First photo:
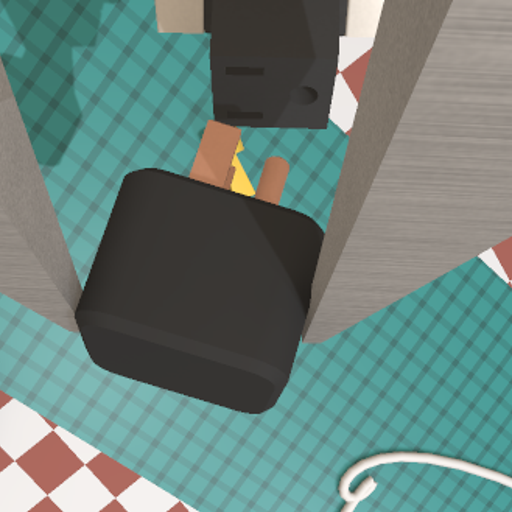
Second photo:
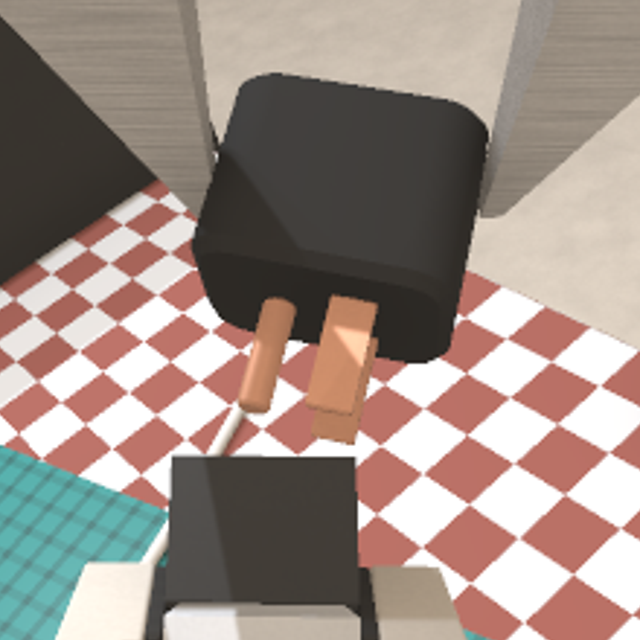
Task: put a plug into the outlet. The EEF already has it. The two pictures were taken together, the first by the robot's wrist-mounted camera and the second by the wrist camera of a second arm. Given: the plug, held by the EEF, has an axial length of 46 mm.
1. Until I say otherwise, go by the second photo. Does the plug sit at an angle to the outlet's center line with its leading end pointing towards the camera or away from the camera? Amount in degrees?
1° away
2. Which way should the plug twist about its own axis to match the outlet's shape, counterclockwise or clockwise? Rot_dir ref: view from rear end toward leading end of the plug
counterclockwise
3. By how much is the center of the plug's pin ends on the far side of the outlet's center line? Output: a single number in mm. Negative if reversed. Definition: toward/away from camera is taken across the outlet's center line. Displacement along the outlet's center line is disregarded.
+4.5
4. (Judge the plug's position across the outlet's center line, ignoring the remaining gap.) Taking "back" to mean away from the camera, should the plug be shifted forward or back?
forward
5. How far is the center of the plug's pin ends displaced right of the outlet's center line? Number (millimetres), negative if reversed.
+3.9
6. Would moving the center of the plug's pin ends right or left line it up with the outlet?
left
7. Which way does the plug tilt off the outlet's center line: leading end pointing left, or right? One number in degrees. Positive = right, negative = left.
-14
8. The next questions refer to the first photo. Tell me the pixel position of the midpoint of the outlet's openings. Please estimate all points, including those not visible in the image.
(272, 95)
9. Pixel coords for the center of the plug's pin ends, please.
(248, 153)
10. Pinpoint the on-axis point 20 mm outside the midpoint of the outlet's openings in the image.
(268, 191)
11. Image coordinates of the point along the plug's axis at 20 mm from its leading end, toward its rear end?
(219, 245)
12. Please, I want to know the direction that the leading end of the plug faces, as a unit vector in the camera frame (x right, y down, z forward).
[0.28, -0.93, 0.23]
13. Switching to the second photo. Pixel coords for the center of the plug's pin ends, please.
(293, 418)
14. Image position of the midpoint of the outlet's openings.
(263, 477)
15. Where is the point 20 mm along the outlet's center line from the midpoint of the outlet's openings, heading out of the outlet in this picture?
(265, 333)
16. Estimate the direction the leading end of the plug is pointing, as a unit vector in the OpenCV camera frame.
[-0.25, 0.88, -0.40]
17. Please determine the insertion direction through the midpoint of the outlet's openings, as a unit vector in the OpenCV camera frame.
[-0.01, 0.90, -0.43]
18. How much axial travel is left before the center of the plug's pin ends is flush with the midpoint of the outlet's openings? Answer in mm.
9.4 mm
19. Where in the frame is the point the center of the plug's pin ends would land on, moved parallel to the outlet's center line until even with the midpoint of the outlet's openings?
(293, 486)
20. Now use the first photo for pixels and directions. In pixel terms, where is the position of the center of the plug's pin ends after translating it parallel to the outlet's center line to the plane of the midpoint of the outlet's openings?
(250, 109)
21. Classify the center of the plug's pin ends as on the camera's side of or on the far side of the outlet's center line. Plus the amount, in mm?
4.5 mm to the far side
